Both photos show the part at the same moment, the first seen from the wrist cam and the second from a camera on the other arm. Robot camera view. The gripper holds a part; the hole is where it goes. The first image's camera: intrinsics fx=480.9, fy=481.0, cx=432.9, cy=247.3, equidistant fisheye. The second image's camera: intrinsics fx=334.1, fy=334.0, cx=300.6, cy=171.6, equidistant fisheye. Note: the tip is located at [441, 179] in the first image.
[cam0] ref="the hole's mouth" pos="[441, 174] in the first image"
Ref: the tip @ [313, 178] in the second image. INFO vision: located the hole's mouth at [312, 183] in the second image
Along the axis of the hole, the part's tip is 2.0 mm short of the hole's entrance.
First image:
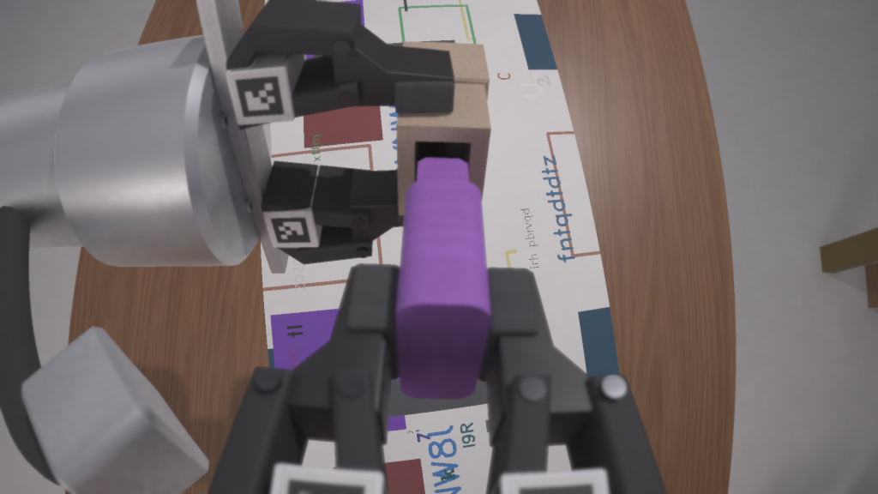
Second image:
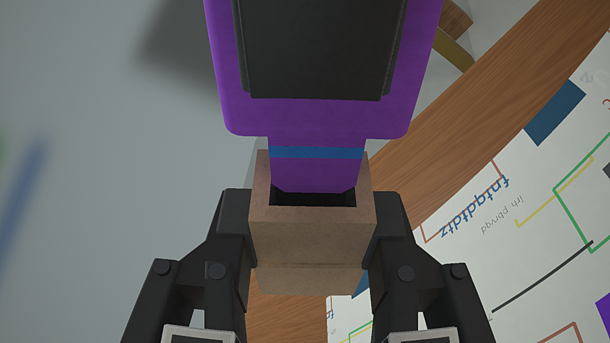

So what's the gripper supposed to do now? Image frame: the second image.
It's lined up and straight, so guide it straight in.
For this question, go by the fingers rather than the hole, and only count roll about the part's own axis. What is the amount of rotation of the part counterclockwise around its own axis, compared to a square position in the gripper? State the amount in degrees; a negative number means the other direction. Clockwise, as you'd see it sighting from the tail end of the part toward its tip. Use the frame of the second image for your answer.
0
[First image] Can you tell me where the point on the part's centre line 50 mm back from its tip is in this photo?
[440, 327]
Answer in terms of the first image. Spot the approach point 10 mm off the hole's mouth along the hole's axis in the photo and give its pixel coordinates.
[441, 197]
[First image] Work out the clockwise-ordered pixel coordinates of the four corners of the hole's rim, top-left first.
[414, 140], [471, 142], [465, 205], [414, 203]
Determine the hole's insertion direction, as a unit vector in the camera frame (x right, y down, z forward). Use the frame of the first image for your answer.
[0.01, -0.74, 0.67]
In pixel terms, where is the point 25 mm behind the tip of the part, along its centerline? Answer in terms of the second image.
[317, 107]
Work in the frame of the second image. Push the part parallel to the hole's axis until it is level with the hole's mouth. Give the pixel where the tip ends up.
[312, 183]
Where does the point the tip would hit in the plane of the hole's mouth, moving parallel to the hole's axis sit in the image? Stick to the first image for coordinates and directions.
[441, 174]
